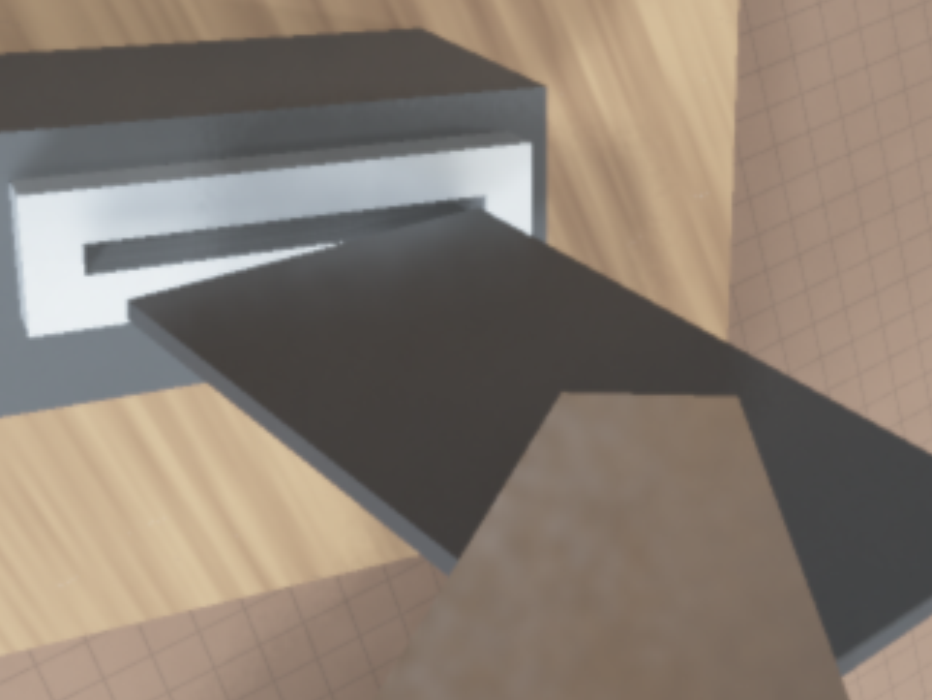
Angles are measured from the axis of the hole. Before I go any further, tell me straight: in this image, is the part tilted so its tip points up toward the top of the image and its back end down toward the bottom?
Yes

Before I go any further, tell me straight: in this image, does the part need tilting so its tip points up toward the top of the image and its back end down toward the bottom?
No

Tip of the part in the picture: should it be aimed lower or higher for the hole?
lower

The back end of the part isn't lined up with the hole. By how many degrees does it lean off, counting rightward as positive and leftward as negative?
+17°

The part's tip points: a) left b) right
a
